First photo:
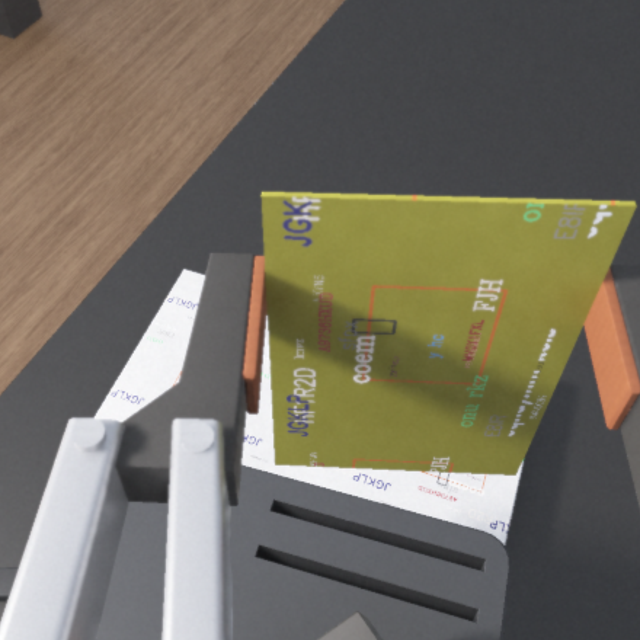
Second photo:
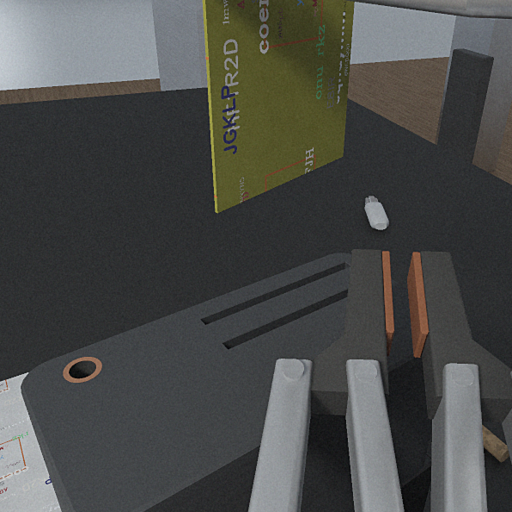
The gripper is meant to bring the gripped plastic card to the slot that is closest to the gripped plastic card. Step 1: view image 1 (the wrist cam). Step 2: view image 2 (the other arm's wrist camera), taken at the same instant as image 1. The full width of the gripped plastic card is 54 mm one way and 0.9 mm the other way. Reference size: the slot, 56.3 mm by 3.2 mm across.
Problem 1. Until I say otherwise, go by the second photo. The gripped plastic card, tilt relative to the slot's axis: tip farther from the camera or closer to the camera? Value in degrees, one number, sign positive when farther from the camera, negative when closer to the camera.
0
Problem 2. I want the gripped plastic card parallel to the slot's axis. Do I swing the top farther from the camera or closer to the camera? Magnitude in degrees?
0°
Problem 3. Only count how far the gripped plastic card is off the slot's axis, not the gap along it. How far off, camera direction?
1 mm too far from the camera.
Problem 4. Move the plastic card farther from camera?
No
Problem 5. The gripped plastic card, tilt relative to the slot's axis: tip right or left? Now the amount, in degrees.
0°
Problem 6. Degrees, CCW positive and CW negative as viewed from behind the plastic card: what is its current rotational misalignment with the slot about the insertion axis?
14°
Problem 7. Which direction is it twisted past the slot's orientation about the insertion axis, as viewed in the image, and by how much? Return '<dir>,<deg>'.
counterclockwise,14
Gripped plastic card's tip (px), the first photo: [394, 469]
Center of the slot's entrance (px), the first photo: [375, 534]
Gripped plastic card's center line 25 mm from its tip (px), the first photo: [405, 412]
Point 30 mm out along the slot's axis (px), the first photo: [385, 482]
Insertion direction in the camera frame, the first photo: [0.02, 0.64, 0.77]
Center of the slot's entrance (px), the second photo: [281, 290]
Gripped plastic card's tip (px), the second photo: [286, 181]
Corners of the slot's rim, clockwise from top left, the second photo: [200, 318], [345, 261], [351, 265], [205, 324]
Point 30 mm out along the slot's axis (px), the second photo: [283, 205]
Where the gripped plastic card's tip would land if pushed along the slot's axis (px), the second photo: [284, 288]
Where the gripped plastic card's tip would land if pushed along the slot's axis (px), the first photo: [381, 534]
